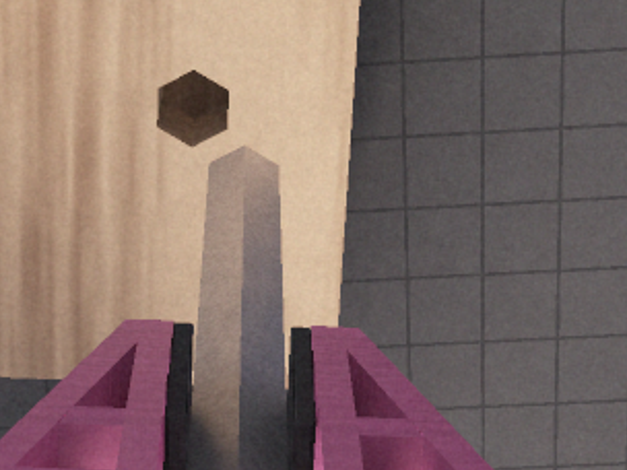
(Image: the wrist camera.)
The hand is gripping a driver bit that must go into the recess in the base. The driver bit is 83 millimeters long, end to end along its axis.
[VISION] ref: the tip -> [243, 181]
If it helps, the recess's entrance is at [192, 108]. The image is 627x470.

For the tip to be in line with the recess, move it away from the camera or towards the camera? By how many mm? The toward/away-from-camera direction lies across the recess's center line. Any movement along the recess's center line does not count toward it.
2.6 mm towards

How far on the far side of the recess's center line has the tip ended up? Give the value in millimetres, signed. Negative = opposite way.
2.6

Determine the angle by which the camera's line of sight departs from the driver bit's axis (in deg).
21

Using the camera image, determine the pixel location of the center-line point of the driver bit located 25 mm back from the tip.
[241, 268]

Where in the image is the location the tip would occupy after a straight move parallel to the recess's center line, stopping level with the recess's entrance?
[244, 131]

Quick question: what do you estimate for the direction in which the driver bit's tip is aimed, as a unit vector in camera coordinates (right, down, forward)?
[0.04, -0.42, 0.90]

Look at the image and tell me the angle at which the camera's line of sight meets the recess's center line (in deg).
19

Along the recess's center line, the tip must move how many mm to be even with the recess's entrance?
17.1 mm

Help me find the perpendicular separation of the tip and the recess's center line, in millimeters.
7.0
